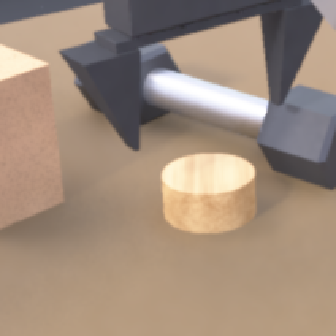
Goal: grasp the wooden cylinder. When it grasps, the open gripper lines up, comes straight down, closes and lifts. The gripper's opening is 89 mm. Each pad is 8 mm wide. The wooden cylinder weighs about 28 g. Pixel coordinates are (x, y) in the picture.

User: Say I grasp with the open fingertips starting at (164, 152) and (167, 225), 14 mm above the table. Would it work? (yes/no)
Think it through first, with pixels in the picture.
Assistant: Way in: clear.
The fingers overlap it by 9 mm from their tips.
They meet a corner or a slope.
That's too steep for friction to hold.
Answer: no
